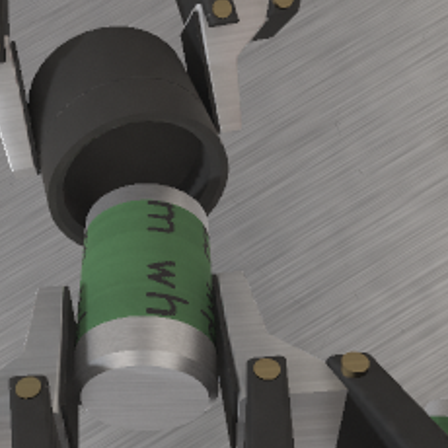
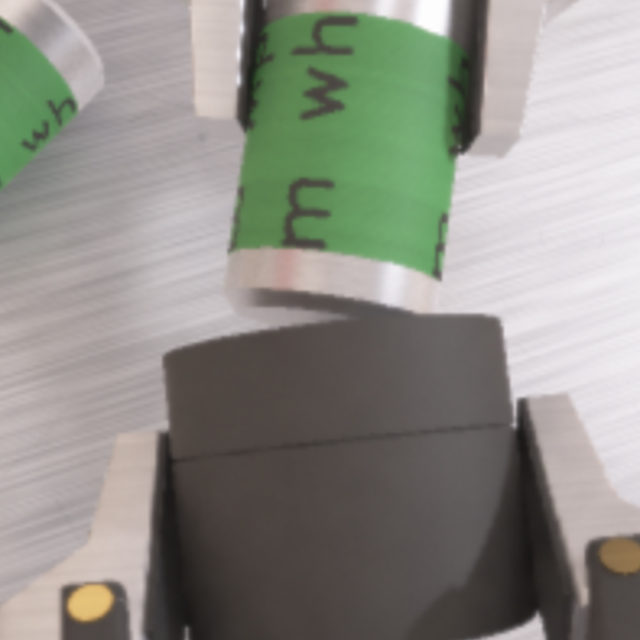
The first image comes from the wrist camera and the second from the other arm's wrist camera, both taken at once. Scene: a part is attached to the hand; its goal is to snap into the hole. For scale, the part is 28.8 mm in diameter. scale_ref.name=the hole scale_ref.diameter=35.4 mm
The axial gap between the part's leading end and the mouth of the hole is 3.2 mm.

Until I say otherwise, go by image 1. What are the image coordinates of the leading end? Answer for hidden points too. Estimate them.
(146, 222)

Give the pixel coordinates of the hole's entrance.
(139, 189)

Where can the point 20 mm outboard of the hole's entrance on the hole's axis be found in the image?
(161, 250)

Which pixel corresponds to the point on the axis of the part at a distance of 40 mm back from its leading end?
(145, 366)

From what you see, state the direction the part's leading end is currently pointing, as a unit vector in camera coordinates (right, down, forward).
[0.04, -0.75, 0.66]

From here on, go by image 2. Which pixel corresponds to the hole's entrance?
(331, 340)

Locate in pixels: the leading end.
(326, 324)

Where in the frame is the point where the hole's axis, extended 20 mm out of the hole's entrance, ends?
(315, 188)

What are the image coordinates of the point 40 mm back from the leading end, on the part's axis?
(366, 40)

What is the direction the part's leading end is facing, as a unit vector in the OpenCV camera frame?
[-0.14, 0.98, -0.11]

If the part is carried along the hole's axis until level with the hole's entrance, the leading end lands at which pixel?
(328, 347)

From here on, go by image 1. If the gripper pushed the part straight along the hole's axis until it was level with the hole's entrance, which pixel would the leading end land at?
(143, 213)

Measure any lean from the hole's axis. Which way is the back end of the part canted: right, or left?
It's canted left.

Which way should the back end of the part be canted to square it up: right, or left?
It should be canted right.

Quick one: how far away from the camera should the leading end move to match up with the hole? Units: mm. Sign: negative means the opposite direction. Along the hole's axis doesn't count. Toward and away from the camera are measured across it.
-8.0

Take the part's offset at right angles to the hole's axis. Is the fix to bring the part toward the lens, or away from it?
Toward the lens, 8.0 mm.
